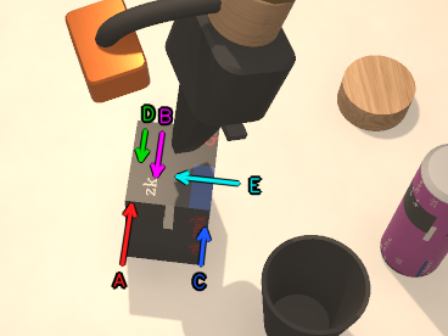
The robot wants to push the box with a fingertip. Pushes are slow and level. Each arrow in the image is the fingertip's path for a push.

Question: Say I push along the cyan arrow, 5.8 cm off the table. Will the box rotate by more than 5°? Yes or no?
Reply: Yes

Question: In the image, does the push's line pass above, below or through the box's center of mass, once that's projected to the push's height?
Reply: Above it

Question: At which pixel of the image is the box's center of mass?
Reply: [171, 195]

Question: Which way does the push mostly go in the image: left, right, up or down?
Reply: left
